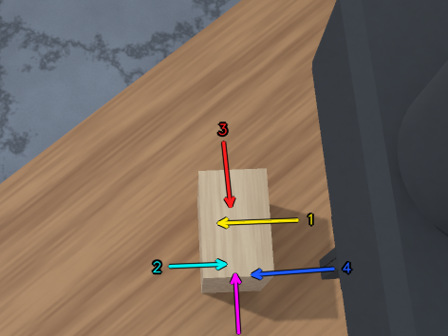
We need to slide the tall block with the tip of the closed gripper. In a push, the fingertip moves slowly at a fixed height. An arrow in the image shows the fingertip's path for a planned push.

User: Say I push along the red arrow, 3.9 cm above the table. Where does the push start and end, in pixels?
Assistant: From [223, 142] to [230, 205]

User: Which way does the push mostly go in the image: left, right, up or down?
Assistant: down

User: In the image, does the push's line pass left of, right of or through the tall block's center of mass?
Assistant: Through it

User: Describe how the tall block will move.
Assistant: It slides along with almost no turn.
